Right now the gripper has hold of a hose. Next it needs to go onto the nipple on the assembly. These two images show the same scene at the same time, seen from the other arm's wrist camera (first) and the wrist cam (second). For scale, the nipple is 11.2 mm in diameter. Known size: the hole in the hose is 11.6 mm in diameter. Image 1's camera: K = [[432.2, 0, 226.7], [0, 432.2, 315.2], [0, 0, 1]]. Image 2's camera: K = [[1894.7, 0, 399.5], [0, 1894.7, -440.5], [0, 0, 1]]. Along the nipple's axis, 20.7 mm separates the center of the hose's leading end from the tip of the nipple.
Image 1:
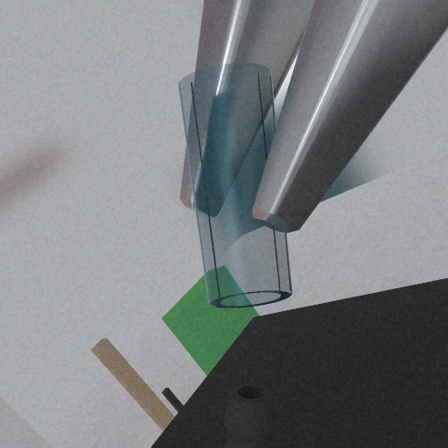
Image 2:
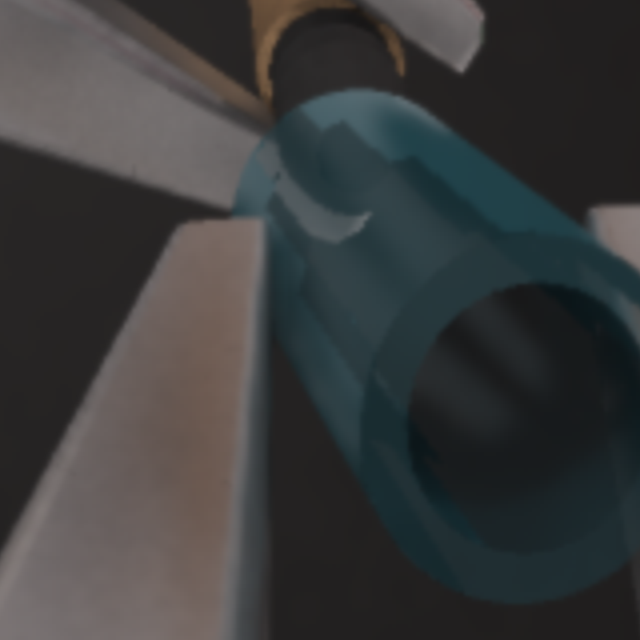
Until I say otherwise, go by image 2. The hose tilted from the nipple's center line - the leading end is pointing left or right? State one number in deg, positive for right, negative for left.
-8.7
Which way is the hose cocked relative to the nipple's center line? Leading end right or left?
Left
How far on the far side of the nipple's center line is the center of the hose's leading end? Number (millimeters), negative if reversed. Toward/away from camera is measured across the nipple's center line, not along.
-2.1
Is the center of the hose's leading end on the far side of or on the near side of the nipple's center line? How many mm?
2.1 mm to the near side
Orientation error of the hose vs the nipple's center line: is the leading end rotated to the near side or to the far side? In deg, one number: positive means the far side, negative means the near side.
+1.1
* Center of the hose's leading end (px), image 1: (250, 298)
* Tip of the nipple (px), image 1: (251, 392)
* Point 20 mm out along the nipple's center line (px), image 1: (252, 299)
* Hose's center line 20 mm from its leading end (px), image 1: (237, 189)
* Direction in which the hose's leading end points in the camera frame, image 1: [0.13, 0.97, 0.21]
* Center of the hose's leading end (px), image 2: (353, 215)
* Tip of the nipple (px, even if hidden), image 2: (353, 156)
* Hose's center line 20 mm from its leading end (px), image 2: (432, 304)
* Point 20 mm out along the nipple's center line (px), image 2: (376, 240)
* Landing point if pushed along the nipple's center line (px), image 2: (333, 132)
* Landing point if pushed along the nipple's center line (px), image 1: (248, 397)
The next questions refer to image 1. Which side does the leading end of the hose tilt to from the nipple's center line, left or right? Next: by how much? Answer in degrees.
7.6° right
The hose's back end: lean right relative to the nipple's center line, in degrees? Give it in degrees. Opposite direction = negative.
-7.6
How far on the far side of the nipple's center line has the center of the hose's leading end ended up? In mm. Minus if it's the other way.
-2.3
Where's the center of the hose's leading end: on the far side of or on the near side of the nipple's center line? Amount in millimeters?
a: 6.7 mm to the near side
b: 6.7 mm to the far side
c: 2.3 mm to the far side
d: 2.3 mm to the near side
d
